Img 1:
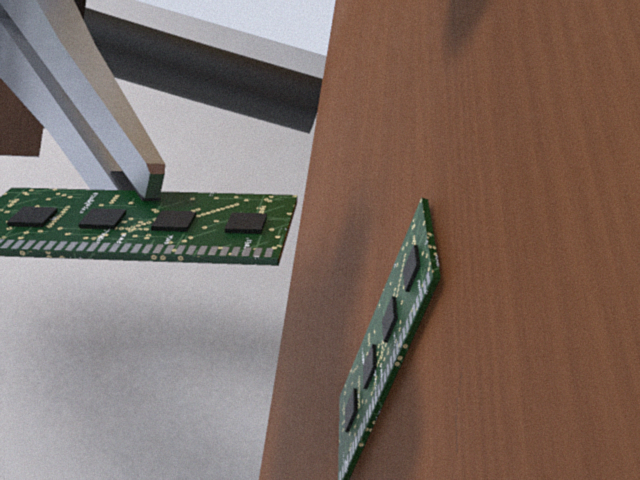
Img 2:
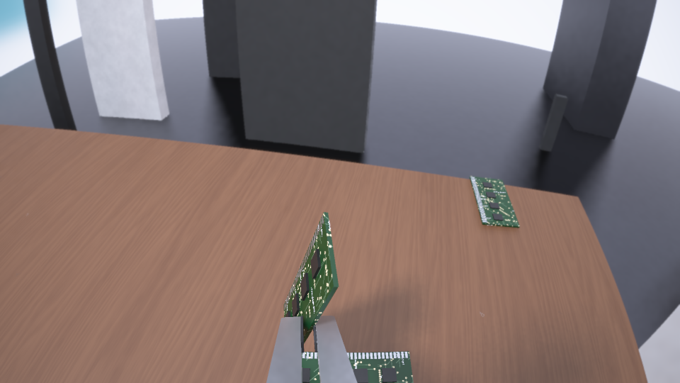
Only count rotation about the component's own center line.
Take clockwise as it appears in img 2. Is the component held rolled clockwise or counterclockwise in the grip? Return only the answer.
Clockwise
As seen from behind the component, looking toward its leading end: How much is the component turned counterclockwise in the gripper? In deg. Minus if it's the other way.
-17
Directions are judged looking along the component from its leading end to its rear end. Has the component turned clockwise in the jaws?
No
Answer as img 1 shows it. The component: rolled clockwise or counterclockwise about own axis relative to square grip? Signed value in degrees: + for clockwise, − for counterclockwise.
-17
